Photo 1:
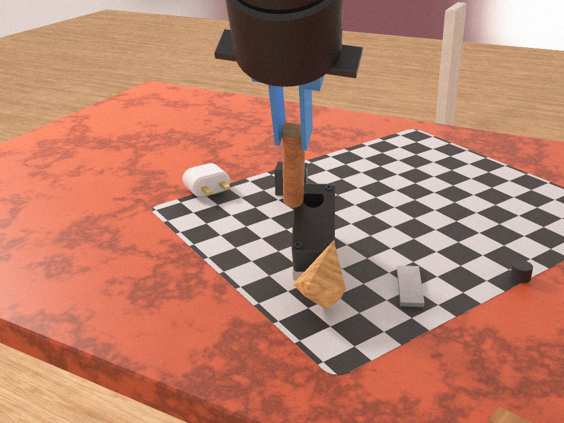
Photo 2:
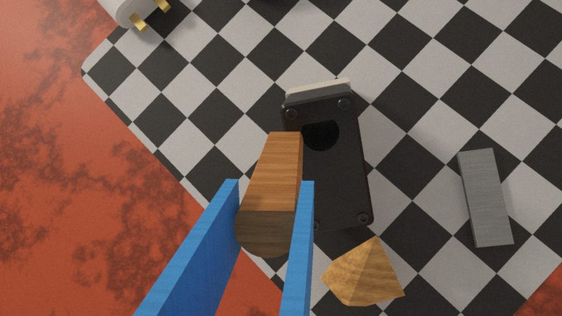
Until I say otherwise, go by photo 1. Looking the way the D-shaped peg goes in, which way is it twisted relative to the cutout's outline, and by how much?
Clockwise, 11°
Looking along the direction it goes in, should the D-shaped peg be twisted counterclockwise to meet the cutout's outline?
Yes.
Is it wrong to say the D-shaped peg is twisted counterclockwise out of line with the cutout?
Yes
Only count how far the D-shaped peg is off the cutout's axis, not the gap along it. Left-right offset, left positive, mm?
17.6 mm
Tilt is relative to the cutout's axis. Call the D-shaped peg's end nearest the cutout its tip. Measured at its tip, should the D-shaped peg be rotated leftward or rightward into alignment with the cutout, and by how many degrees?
Rightward, 3°
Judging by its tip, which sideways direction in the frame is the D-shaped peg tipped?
Left
